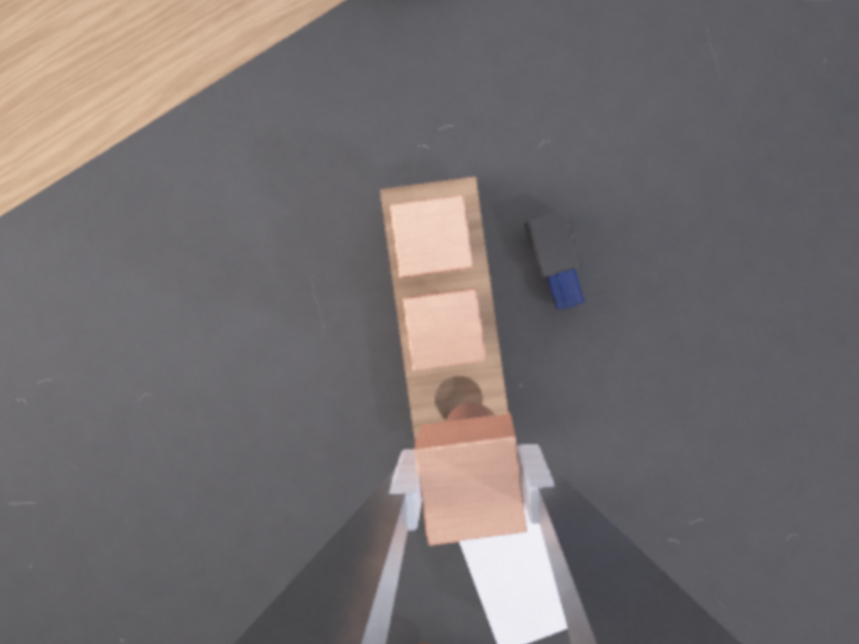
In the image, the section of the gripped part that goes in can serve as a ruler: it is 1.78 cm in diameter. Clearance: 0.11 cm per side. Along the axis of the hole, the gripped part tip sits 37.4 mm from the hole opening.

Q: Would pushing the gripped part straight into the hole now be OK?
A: No. Tilt the gripped part's back end 5 degrees up in the image, pivoting on its tip. Move the gripped part 4.7 mm left. Then push it straight in.
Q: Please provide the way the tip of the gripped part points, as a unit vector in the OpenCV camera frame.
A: [0.00, -0.09, 1.00]
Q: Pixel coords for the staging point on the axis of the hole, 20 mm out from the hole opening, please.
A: (458, 413)
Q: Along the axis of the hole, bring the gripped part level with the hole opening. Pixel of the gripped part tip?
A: (470, 398)
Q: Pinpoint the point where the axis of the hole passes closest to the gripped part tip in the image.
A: (457, 428)
